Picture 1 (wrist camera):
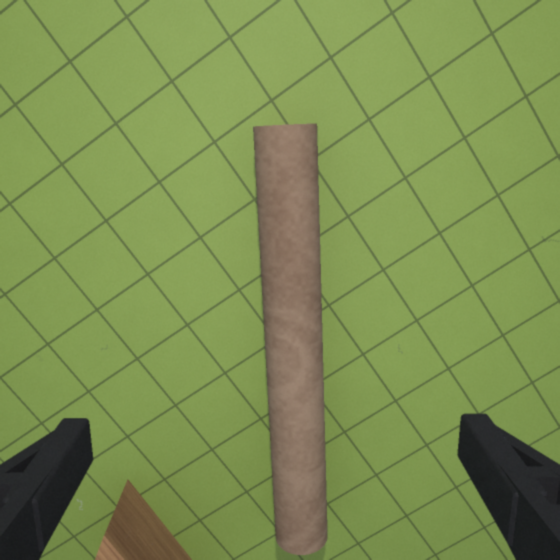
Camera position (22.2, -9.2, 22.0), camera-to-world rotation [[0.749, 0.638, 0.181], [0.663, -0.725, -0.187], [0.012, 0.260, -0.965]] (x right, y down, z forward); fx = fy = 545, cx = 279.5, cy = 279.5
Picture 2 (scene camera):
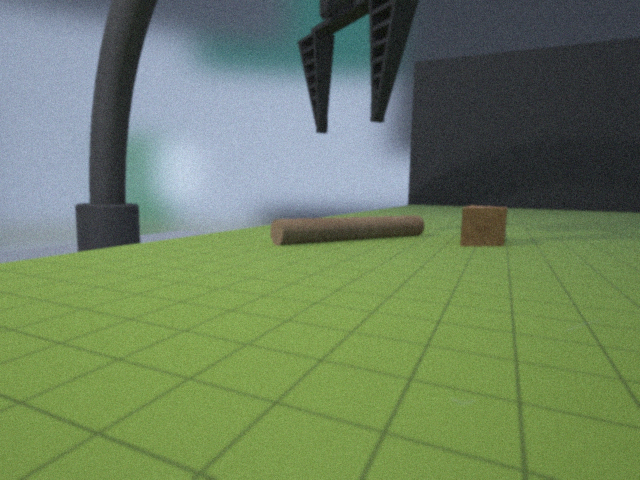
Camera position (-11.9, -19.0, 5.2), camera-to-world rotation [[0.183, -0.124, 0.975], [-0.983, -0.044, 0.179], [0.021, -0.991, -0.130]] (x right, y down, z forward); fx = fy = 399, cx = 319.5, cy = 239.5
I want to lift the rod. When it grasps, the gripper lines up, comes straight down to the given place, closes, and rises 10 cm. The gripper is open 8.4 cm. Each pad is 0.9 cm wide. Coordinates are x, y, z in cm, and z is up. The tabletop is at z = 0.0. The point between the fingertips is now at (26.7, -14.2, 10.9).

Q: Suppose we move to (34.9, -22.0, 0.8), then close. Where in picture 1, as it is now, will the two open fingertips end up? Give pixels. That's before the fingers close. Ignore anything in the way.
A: (204, 536) and (386, 534)

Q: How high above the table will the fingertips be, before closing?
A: 0.8 cm

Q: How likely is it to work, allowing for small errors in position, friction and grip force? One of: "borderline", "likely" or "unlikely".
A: borderline

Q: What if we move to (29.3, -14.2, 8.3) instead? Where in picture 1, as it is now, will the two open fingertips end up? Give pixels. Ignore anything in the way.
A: (195, 444) and (491, 440)

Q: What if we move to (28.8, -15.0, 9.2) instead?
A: (158, 469) and (470, 465)

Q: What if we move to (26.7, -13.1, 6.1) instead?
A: (163, 330) and (433, 328)

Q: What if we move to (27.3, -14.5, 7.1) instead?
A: (144, 387) and (423, 384)

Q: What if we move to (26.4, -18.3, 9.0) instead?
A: (14, 492) and (319, 489)

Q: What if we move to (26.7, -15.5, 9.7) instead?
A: (77, 446) and (406, 442)
